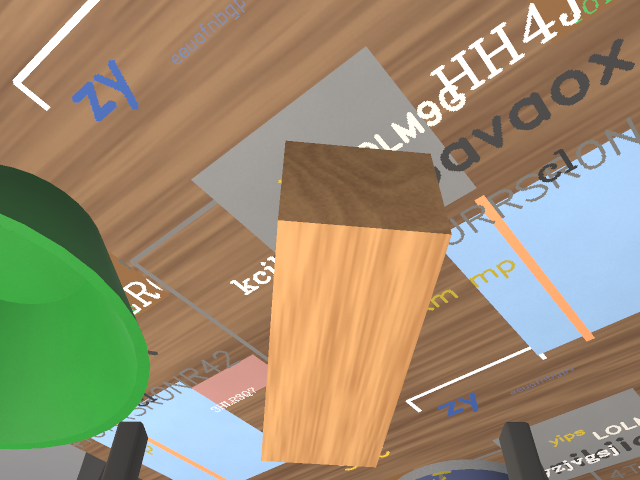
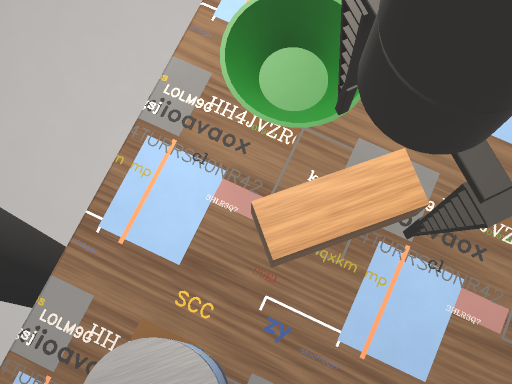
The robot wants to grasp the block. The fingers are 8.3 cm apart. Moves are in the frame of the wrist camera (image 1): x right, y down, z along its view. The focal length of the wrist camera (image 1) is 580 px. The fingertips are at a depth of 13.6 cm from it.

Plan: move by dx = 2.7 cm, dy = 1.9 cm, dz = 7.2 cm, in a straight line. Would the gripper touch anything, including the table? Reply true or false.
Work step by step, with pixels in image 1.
Path of the gripper's tip: (323, 429) to (398, 417)
Height above the table: 6.9 cm to 2.7 cm
After 6.4 cm, a finger hits the block at (263, 427).
Answer: true
